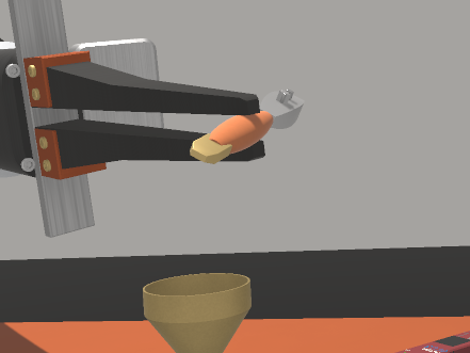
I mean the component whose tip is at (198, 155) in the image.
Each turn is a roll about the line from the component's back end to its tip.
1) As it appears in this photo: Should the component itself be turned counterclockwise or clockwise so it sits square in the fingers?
counterclockwise
